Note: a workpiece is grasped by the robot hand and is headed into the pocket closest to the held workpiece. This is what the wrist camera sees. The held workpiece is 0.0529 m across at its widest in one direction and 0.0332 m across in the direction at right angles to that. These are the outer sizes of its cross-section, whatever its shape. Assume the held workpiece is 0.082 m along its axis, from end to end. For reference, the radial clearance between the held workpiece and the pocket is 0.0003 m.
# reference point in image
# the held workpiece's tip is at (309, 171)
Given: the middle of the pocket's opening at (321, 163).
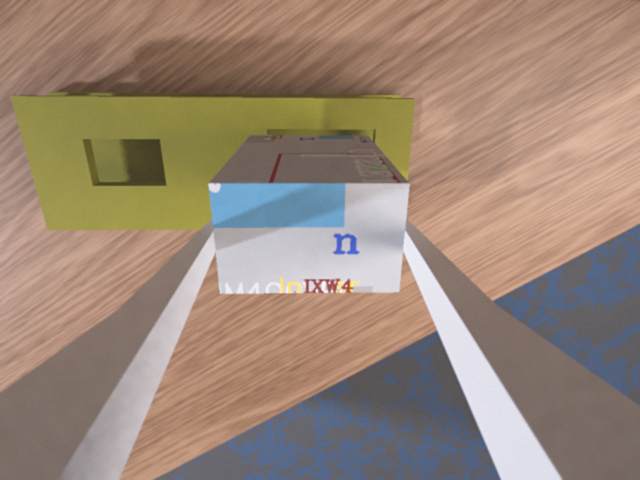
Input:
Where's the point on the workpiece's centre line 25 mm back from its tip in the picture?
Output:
(309, 186)
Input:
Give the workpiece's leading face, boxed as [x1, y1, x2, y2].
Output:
[250, 135, 368, 205]
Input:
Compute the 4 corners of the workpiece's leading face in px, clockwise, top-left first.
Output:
(250, 135), (368, 135), (364, 205), (254, 205)
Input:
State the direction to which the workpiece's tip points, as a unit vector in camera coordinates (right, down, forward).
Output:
[-0.02, -0.39, 0.92]
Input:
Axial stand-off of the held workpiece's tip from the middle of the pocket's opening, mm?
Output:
Hard to tell from nearly end-on: roughly 15 to 36 mm. A look from the side would help.
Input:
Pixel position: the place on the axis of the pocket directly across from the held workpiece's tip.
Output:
(322, 172)
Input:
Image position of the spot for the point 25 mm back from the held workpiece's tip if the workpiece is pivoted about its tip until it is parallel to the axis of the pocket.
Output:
(309, 186)
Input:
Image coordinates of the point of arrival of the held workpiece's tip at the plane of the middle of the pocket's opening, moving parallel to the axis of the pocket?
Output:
(309, 163)
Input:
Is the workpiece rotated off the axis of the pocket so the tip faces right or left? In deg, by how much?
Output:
0 degrees
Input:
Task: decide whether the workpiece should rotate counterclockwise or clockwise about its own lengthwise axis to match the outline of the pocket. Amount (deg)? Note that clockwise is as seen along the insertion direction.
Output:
0 degrees
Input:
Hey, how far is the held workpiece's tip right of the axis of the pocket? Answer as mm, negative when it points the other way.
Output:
-5.9
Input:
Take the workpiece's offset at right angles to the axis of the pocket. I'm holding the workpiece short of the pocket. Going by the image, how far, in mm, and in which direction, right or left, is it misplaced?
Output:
5.9 mm, left
